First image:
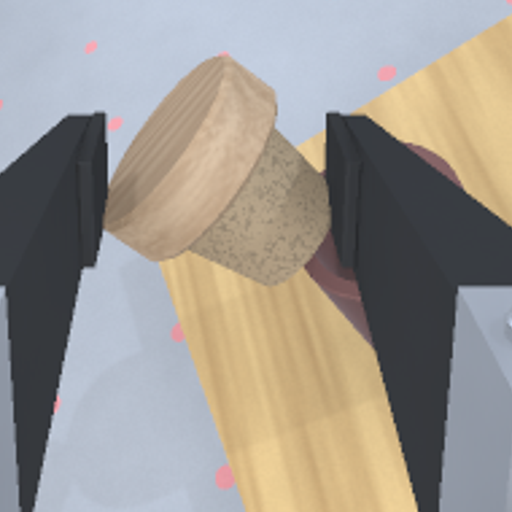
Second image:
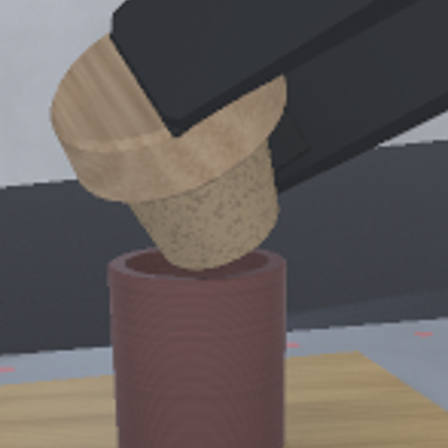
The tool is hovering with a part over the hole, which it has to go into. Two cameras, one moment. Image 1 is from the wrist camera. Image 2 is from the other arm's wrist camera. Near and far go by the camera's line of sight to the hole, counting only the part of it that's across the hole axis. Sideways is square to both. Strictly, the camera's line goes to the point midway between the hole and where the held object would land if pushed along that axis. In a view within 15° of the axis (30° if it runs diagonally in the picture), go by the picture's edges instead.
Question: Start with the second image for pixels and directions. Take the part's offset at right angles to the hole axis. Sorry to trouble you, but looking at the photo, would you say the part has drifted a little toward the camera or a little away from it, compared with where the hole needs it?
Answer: toward

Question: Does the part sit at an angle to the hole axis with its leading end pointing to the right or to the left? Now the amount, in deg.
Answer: 18 deg right

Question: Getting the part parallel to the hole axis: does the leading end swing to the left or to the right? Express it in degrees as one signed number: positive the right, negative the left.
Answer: -18

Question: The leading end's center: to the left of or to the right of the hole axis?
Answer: right

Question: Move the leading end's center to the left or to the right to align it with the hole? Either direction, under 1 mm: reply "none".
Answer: left

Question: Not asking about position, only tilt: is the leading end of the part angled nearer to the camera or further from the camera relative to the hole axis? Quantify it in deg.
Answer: 26 deg further
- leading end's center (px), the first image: (296, 234)
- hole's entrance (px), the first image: (375, 215)
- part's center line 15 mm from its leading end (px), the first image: (226, 184)
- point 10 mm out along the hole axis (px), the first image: (355, 186)
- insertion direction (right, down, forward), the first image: [0.46, 0.58, 0.68]
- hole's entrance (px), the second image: (197, 261)
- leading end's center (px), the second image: (219, 226)
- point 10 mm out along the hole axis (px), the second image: (195, 200)
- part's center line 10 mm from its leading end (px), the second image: (198, 174)
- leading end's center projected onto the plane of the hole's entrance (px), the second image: (219, 275)
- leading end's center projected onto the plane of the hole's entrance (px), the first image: (313, 255)

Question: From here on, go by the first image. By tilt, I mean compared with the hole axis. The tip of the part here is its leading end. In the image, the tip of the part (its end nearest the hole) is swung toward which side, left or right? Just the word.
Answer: right
